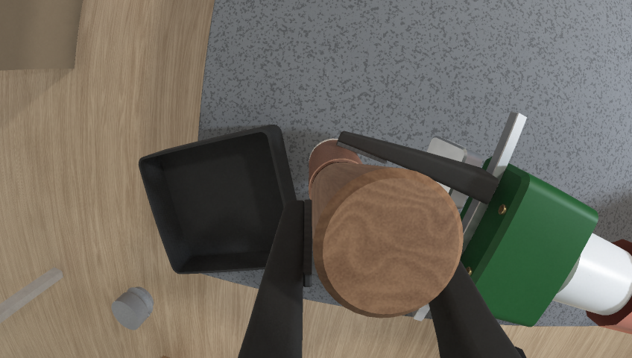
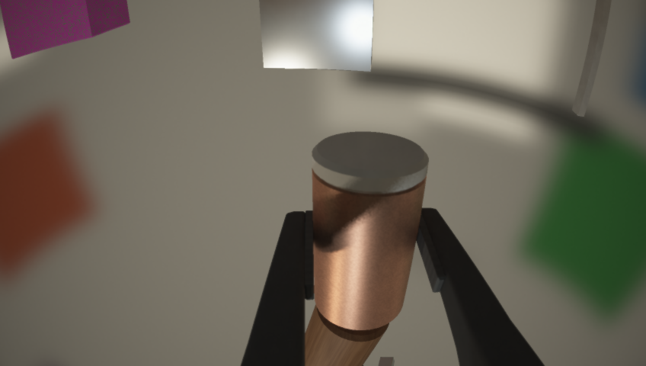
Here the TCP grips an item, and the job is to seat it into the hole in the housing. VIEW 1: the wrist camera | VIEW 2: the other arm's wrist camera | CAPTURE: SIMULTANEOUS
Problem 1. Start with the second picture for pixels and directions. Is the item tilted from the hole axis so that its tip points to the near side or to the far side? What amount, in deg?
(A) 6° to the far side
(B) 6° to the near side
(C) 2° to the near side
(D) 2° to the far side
C
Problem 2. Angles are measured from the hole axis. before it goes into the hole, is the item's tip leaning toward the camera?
yes
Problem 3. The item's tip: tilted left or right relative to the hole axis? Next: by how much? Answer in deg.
14° right
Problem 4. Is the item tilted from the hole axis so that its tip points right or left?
right
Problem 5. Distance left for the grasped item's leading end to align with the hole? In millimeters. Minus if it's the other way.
-0.8
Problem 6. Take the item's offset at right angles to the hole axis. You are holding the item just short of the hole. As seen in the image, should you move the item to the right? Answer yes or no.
Yes
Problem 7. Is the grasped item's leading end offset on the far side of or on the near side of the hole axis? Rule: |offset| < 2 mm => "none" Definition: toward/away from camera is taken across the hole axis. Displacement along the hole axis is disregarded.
none
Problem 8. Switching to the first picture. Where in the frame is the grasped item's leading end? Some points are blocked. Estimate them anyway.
(341, 192)
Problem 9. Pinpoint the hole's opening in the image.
(340, 190)
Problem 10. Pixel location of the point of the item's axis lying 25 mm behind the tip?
(348, 200)
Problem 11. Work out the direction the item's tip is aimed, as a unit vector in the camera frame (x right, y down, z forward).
[-0.02, -0.06, 1.00]
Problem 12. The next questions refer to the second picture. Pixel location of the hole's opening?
(359, 296)
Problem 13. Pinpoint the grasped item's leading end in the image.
(355, 307)
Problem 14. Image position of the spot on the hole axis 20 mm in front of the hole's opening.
(355, 337)
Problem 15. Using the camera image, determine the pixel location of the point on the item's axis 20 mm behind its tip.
(338, 341)
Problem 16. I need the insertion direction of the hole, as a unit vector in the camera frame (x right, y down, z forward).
[0.00, -0.89, -0.45]
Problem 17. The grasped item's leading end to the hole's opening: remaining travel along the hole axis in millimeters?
5.3 mm
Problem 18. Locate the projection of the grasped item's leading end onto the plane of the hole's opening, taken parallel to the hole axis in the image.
(356, 295)
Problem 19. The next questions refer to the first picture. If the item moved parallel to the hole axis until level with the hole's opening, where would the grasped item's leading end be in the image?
(340, 188)
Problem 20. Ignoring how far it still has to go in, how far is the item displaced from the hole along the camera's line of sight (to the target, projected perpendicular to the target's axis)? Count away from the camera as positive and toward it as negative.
-0.9 mm
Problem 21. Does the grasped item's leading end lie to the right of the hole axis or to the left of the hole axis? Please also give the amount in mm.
0.0 mm
